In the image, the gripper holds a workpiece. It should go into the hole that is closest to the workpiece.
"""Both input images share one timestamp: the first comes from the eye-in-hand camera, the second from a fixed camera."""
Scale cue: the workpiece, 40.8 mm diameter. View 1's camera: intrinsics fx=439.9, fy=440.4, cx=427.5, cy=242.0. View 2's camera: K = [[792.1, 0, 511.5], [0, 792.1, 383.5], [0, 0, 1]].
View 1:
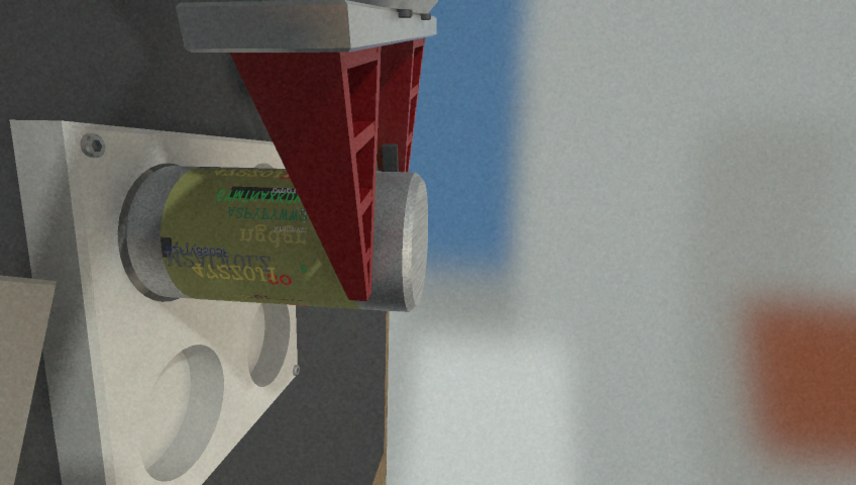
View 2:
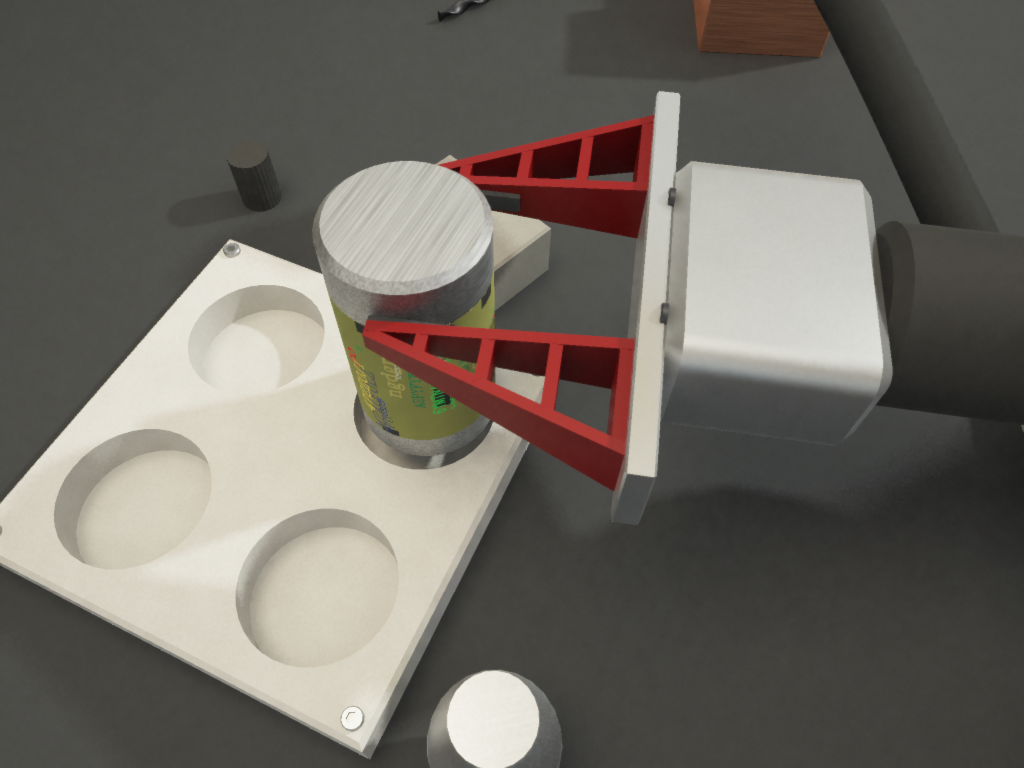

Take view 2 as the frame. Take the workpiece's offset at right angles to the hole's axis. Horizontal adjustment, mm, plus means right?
-2 mm
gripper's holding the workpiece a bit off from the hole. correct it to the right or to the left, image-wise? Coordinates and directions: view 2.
to the left
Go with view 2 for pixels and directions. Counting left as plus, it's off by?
-2 mm
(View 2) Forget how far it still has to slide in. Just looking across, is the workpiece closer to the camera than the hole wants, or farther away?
farther away
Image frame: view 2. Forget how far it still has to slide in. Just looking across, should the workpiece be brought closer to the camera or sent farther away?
closer
